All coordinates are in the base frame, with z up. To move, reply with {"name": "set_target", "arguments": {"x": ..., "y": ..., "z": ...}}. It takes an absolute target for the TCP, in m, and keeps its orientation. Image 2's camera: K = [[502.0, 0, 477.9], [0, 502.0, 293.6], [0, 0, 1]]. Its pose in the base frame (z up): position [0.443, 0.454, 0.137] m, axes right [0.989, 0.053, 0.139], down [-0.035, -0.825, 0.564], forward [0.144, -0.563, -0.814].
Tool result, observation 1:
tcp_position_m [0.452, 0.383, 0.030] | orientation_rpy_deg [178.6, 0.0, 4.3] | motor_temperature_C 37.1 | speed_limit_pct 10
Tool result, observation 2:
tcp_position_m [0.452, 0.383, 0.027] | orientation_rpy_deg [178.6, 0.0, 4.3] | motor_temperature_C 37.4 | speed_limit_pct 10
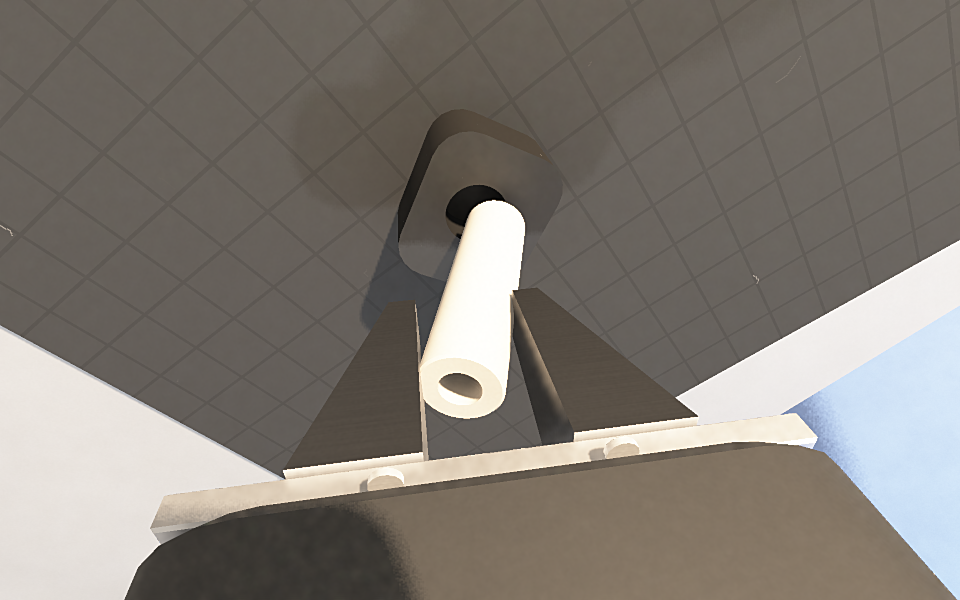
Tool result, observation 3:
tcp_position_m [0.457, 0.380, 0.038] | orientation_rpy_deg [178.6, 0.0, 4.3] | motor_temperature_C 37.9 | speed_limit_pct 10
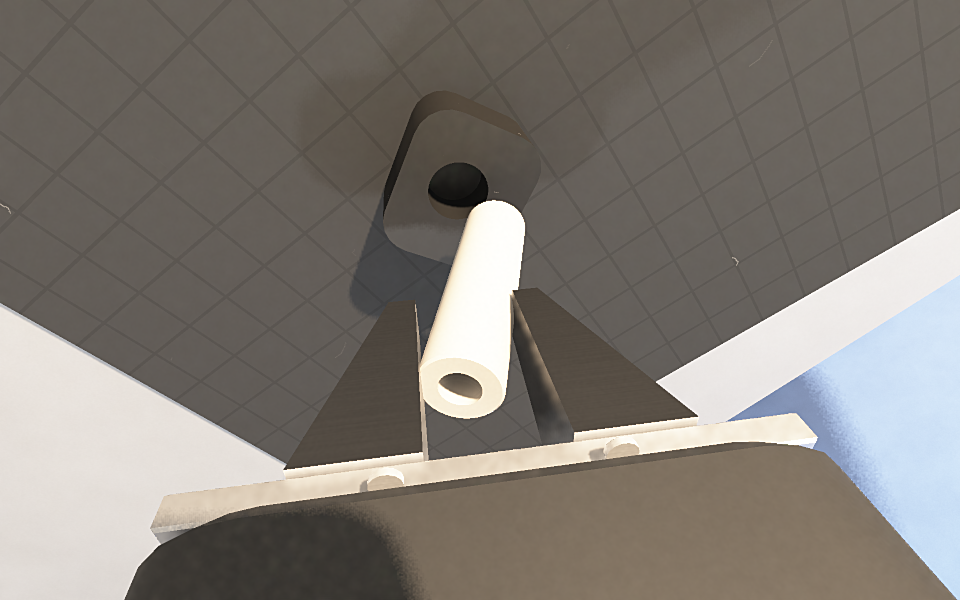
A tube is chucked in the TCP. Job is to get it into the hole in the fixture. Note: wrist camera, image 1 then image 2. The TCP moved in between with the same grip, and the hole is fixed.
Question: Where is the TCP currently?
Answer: [0.457, 0.380, 0.038]
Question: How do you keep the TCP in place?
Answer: {"name": "set_target", "arguments": {"x": 0.457, "y": 0.380, "z": 0.038}}
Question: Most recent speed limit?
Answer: 10%
